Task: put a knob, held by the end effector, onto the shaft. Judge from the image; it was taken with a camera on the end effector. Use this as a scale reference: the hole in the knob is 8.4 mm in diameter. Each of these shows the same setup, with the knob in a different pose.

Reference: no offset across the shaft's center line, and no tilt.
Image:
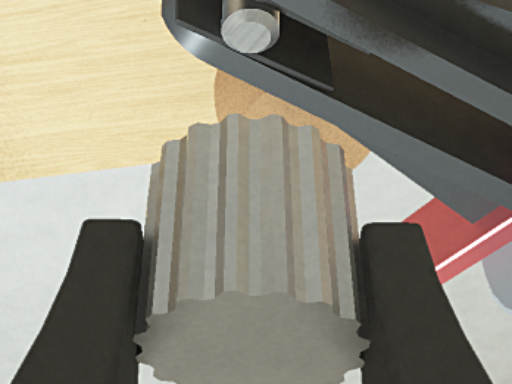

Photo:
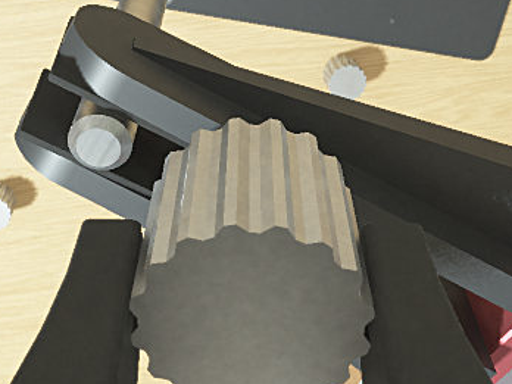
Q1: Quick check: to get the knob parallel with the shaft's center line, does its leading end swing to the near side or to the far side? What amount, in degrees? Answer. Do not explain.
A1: Near side, 3°

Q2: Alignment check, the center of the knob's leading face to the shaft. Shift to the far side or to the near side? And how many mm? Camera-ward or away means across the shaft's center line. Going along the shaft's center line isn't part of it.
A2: Near side, 1.0 mm

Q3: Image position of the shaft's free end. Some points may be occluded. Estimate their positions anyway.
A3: [98, 148]

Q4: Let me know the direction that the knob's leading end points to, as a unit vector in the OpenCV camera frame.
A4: [0.03, -0.49, 0.87]

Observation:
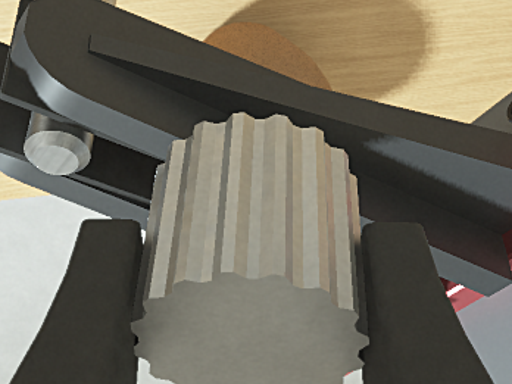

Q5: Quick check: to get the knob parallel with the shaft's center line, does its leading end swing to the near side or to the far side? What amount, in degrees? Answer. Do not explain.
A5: Near side, 5°

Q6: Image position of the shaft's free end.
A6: [55, 160]

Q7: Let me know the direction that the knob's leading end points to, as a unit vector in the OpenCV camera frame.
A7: [0.06, -0.70, 0.71]

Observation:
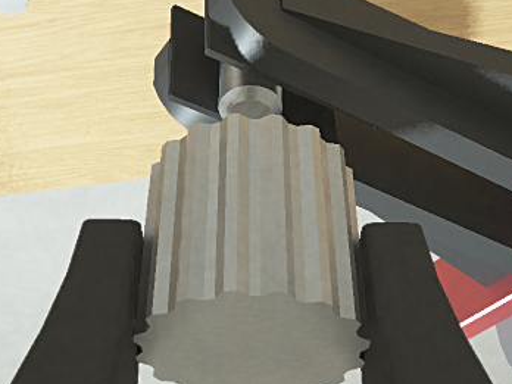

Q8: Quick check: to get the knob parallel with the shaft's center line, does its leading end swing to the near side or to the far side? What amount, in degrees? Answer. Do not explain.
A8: 0°

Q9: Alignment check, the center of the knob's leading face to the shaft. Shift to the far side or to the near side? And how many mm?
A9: 0.0 mm

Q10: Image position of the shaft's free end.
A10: [250, 115]

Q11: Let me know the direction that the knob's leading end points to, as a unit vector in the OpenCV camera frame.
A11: [0.02, -0.77, 0.64]

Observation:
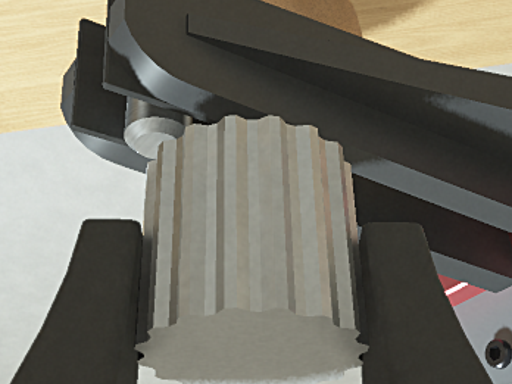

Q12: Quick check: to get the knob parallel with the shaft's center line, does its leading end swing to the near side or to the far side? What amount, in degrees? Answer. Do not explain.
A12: 0°

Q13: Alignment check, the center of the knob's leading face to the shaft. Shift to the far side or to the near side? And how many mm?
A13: Far side, 0.6 mm

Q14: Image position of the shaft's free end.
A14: [157, 146]

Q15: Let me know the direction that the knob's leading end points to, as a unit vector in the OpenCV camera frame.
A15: [0.00, -0.83, 0.56]

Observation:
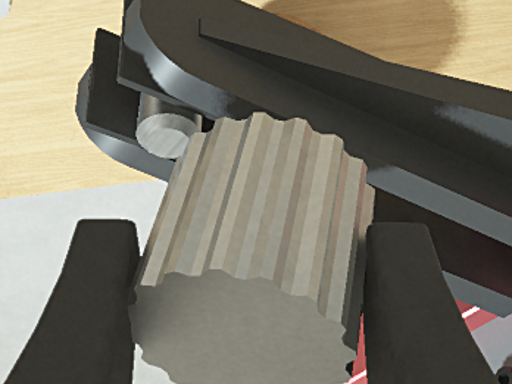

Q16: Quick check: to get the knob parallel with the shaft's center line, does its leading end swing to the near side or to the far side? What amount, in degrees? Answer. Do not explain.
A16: Near side, 5°

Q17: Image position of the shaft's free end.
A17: [168, 143]

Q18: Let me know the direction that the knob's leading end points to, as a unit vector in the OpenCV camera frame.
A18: [0.21, -0.69, 0.69]

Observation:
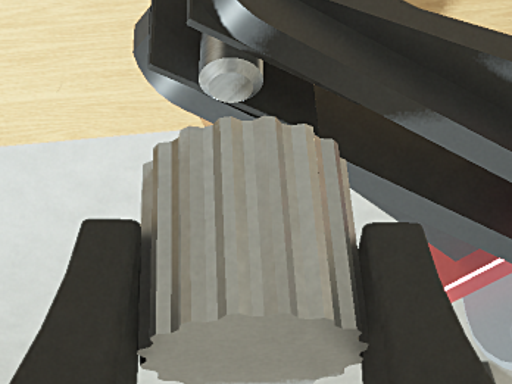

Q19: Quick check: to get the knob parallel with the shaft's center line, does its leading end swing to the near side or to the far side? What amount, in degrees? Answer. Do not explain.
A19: Far side, 5°

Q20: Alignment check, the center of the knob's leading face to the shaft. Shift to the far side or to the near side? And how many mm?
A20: Near side, 0.9 mm

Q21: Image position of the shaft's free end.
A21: [230, 87]

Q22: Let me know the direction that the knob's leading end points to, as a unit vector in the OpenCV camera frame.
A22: [-0.03, -0.85, 0.53]

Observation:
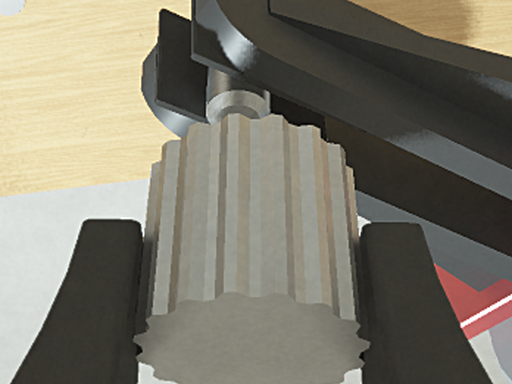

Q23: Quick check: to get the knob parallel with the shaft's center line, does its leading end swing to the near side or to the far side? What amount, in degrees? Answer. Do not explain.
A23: 0°

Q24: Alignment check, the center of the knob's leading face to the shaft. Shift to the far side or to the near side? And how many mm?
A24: Near side, 0.2 mm

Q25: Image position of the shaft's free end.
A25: [237, 120]

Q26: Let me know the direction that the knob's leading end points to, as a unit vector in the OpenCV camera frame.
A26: [0.02, -0.77, 0.63]
